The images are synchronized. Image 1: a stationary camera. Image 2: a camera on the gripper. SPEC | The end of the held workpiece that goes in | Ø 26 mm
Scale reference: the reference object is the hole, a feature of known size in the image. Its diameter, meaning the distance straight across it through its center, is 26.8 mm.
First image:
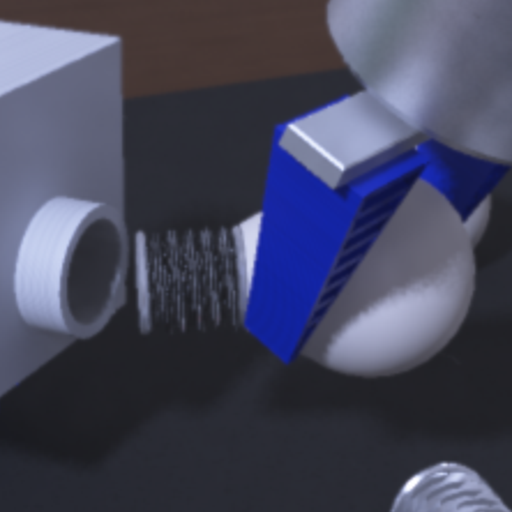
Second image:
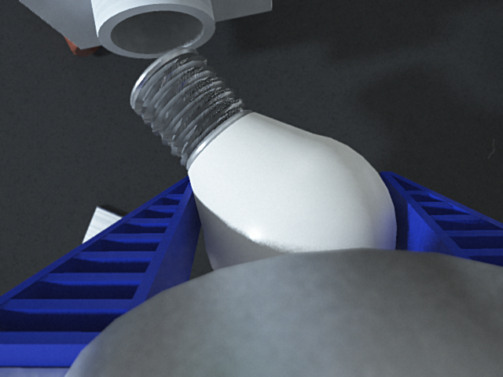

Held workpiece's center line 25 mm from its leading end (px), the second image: x=220, y=141
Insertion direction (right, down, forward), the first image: [-0.90, -0.10, 0.43]
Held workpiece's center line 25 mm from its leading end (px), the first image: x=239, y=277
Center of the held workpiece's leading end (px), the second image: x=164, y=78
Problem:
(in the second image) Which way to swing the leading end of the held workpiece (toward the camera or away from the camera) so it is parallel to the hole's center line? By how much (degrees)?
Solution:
Toward, 9°
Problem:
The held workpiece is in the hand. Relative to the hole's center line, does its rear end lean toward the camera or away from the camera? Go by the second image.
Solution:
Toward
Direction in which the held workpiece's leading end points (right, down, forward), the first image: [-1.00, 0.05, -0.09]
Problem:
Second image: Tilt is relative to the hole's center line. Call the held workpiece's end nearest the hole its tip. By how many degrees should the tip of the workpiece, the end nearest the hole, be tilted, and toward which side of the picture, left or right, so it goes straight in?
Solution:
30° to the right
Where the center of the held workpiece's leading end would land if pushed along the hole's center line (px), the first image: x=93, y=274
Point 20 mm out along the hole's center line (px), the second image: x=170, y=102
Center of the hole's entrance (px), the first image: x=95, y=271
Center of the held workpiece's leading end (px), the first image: x=138, y=283
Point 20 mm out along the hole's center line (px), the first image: x=165, y=285
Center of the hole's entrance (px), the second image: x=158, y=34
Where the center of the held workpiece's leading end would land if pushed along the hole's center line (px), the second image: x=156, y=36
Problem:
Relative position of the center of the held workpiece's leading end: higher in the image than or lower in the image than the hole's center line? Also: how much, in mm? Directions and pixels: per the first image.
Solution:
Lower, 0.8 mm
